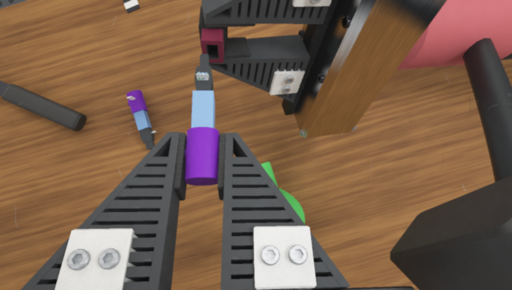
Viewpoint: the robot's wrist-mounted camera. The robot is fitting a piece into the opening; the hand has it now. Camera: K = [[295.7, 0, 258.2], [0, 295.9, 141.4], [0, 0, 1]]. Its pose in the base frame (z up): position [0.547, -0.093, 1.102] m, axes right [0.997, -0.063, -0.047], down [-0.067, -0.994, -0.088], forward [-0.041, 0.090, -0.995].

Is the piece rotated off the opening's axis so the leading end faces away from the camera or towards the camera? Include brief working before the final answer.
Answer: If it were straight, the piece would be seen about 44° from end-on
It's seen about 53° from end-on
Its rear end leans 53 - 44 = 9° away from the camera, so its leading end points towards the camera
So: towards

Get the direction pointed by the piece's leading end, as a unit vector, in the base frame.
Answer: [0.00, 0.96, -0.27]

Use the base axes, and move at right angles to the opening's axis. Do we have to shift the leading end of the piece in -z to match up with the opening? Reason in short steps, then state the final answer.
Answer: Move right ≈ 3.0 mm, along [0.97, -0.11, -0.24]
Move away from the camera ≈ 1.7 mm, along [-0.26, -0.41, -0.87]
z: 3.0 × -0.24 + 1.7 × -0.87 = -2.2 mm
So: yes

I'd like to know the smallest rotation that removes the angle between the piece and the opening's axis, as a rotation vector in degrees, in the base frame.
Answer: [-10, 0, 0]

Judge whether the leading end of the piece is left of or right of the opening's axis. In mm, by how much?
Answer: left, 3.0 mm

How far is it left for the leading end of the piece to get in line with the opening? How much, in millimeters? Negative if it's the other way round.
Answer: -3.0

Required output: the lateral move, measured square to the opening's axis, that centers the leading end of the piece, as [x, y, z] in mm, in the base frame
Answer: [2.4, -1.0, -2.2]

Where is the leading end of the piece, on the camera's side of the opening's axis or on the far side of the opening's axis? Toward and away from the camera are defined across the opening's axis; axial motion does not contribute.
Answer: camera's side

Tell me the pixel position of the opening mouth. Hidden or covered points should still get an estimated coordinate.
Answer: (212, 52)

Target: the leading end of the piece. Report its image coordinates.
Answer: (205, 57)

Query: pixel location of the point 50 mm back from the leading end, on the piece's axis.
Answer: (202, 173)

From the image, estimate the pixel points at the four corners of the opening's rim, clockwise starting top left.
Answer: (206, 45), (217, 45), (218, 58), (208, 58)

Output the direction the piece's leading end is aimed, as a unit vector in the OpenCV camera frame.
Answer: [-0.05, -0.93, 0.35]

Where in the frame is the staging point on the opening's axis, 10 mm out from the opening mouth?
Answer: (211, 69)

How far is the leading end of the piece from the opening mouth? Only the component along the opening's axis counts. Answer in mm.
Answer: 5.7 mm

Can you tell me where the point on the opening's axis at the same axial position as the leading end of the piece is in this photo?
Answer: (212, 61)

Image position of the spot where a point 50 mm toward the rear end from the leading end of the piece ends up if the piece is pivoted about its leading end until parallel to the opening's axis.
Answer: (196, 164)

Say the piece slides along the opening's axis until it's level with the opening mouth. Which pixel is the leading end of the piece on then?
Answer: (205, 48)

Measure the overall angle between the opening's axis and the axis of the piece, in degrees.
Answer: 10 degrees
